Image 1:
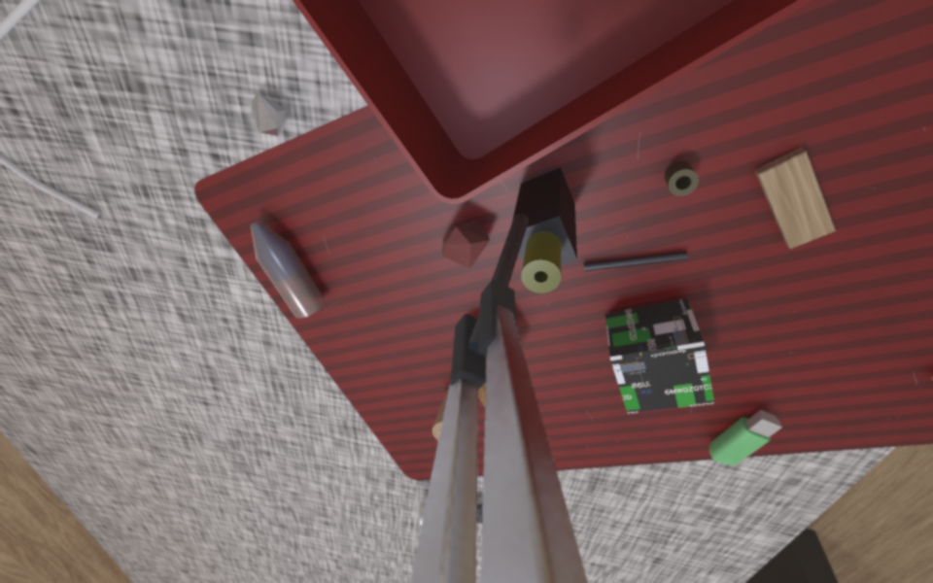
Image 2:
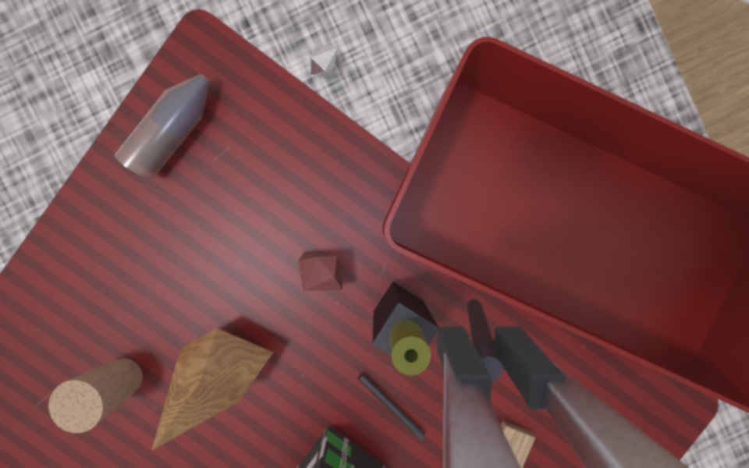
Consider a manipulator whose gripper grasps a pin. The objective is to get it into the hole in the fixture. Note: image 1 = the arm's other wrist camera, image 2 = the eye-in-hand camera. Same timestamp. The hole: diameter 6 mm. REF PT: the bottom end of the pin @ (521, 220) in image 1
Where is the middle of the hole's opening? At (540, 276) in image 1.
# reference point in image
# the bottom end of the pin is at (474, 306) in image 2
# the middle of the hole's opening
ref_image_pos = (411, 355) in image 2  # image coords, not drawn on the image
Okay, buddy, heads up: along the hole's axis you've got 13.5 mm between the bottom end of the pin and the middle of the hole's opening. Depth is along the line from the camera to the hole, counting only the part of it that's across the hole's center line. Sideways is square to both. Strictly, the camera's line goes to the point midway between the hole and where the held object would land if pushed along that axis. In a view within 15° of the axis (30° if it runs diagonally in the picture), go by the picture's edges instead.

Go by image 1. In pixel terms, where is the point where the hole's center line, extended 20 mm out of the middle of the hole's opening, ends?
(538, 305)

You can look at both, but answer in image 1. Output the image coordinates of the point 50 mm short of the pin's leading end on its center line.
(486, 323)

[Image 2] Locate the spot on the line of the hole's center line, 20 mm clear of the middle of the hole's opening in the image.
(416, 376)

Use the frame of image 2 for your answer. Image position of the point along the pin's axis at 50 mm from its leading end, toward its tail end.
(486, 354)

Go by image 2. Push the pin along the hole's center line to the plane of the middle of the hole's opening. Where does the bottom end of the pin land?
(465, 298)

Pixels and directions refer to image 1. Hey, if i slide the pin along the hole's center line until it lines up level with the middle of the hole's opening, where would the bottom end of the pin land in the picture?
(524, 204)

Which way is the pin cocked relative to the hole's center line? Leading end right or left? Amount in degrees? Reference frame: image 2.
Right, 11°

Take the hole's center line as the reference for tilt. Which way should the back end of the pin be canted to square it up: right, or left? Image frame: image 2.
It should be canted right.

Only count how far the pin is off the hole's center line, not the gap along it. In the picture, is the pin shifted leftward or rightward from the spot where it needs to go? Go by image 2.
It's shifted rightward.

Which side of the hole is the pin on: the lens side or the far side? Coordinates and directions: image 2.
the lens side

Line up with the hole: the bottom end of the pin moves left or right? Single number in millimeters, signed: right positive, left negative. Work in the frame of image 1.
10.3

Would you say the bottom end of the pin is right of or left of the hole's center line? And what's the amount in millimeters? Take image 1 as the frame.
Left, 10.3 mm
